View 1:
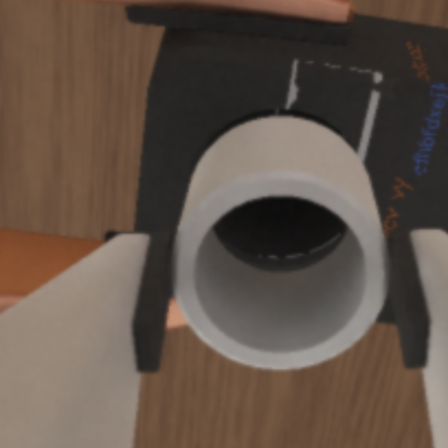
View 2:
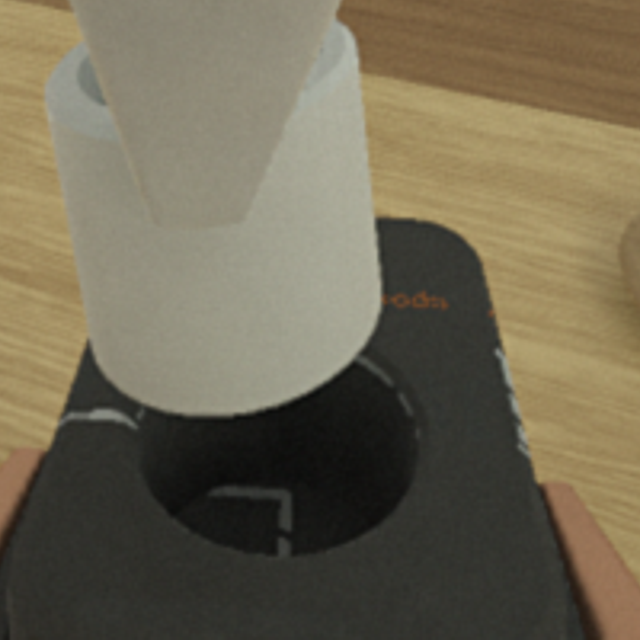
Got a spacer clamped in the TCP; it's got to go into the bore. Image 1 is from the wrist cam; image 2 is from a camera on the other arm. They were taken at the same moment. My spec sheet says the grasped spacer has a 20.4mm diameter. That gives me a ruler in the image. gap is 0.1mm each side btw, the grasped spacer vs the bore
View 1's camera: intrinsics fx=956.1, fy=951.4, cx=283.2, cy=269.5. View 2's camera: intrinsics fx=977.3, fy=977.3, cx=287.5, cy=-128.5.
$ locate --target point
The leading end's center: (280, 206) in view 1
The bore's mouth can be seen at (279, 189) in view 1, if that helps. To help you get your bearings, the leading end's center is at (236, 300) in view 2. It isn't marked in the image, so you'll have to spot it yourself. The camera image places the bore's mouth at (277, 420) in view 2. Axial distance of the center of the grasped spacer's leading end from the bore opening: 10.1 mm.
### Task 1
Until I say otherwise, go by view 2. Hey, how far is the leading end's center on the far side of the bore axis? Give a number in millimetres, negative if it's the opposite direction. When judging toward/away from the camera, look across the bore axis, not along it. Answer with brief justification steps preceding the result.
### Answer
View 2: leading end at (236, 300), bore at (277, 420)
View 1: leading end at (280, 206), bore at (279, 189)
Let g be the gap along the axis, d the offset away from view 2's camera, and s the offset to the right in view 2
s ≈ -3.3 mm
In view 2 it looks 7.2 mm out along the axis: 0.74 g + 0.67 d + 0.02 s = 7.2
In view 1 it looks 0.1 mm across the axis (right is positive): 0.99 d - 0.13 s = 0.1
Solving: g = 10.1 mm, d = -0.3 mm
So: -0.3

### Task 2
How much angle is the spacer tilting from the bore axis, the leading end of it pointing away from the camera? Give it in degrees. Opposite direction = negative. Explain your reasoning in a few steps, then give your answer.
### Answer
If it were straight, the spacer would be seen about 53° from end-on
It's seen about 52° from end-on
Its tail end leans 53 - 52 = 1° toward the camera, so its leading end points away from the camera
So: 1

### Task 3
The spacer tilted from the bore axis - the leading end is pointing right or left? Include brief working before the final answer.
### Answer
Leading end at (236, 300)
10 mm back along its center line: (218, 174)
If it were straight, that would be at (240, 171)
The difference has a component of 21.8 px left
At about 14.72 px/mm, that's 21.8 / 14.72 = 1.5 mm
Its tail end leans asin(1.5 / 10) = 9° that way, so its leading end points right
So: right
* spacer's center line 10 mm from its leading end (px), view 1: (280, 240)
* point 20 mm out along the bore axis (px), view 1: (280, 279)
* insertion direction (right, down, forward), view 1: [-0.01, -0.54, 0.84]
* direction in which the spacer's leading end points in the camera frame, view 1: [0.00, -0.41, 0.91]
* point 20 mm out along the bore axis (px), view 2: (288, 172)
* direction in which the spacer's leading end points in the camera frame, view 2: [0.11, 0.96, 0.25]
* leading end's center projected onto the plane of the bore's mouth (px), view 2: (232, 422)
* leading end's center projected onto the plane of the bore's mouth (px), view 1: (279, 165)

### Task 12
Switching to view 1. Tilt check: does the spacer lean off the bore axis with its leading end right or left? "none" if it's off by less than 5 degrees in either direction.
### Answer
none
